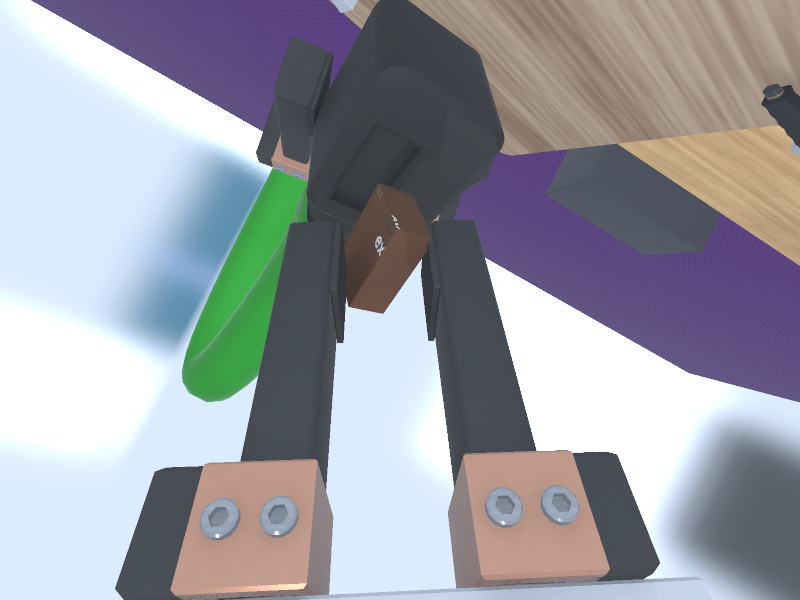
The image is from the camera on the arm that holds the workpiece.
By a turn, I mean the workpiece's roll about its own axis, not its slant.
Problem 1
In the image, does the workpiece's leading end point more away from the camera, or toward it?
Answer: away
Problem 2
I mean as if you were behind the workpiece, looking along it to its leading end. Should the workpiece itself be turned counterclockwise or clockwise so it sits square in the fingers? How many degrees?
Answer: 29.1° counterclockwise
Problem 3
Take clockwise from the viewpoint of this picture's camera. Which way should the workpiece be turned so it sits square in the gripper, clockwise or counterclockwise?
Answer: counterclockwise
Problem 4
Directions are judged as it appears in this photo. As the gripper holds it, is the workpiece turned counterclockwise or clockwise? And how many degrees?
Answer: 29.1° clockwise
